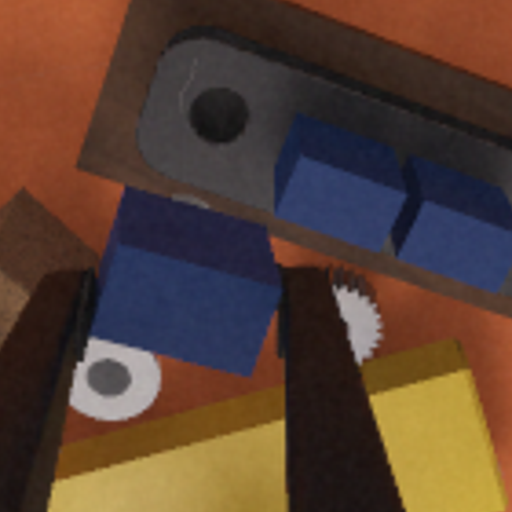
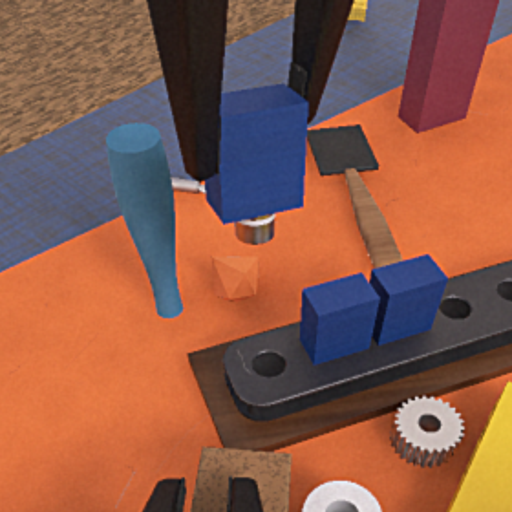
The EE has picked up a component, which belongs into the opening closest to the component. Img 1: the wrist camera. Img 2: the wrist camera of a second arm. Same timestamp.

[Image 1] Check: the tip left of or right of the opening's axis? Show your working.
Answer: Tip at [182, 226], opening at [219, 116]
Gap along the axis ≈ 54.9 mm
Pushed straight in, it lands at [201, 110]
Its miss has a component of 18.3 px left
Scale that way ≈ 4.88 px/mm
Offset = 18.3 / 4.88 = 3.8 mm
Answer: Left
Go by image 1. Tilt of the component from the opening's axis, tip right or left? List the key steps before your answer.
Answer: Tip at [182, 226]
30 mm back along its center line: [185, 304]
If it were straight, that would be at [165, 325]
The difference has a component of 17.5 px right
At about 7.66 px/mm, that's 17.5 / 7.66 = 2.3 mm
Its rear end leans asin(2.3 / 30) = 4° that way, so its tip points left
Answer: Left
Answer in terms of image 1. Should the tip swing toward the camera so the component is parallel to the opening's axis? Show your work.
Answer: Tip at [182, 226]
30 mm back along its center line: [185, 304]
If it were straight, that would be at [165, 325]
The difference has a component of 22.1 px toward the camera
At about 6.57 px/mm, that's 22.1 / 6.57 = 3.4 mm
Its rear end leans asin(3.4 / 30) = 7° that way, so its tip points away from the camera
Answer: Yes
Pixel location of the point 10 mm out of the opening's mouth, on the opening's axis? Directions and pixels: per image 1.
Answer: [217, 133]
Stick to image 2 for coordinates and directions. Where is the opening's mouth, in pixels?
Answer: [269, 363]
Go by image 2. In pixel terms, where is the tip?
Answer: [255, 234]
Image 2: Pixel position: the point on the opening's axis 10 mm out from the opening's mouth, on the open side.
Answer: [268, 344]
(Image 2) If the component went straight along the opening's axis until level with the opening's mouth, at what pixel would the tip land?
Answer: [259, 366]
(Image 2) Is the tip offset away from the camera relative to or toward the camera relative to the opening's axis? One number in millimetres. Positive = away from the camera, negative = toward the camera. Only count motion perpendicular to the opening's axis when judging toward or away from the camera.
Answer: -1.4
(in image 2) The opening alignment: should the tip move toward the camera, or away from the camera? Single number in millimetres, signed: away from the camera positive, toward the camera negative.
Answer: 1.4
